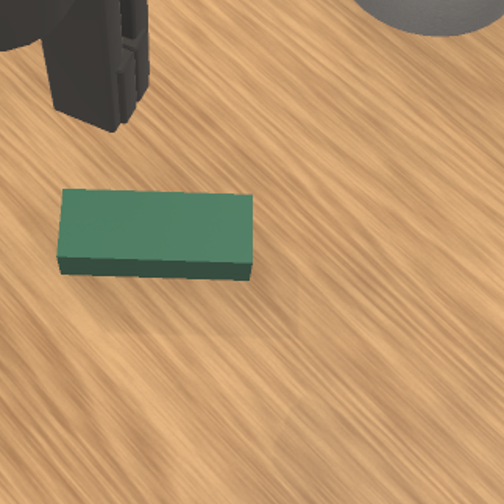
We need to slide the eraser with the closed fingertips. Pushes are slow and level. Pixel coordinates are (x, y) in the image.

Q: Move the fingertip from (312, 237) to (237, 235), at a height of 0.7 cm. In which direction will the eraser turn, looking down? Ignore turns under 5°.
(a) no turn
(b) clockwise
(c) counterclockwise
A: a
